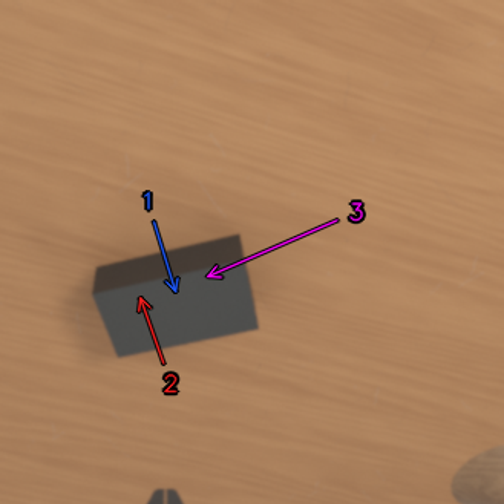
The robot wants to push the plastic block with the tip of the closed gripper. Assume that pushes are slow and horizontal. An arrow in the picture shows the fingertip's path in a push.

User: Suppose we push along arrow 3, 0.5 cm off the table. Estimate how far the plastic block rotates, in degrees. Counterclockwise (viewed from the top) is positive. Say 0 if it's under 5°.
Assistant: 0
